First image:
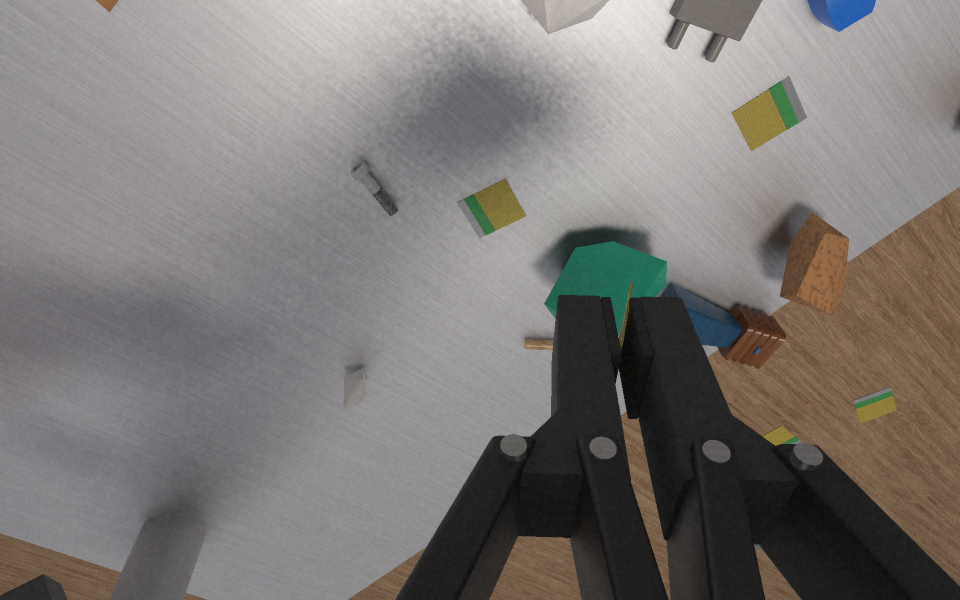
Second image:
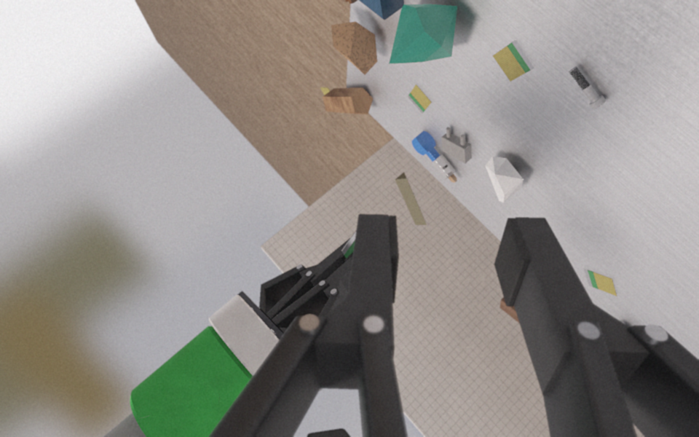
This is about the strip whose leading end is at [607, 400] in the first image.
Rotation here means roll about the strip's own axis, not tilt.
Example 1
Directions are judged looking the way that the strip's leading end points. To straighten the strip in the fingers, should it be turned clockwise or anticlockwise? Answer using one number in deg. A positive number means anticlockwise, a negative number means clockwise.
15

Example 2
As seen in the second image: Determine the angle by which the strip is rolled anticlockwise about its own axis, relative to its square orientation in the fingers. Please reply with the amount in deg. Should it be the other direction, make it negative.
15
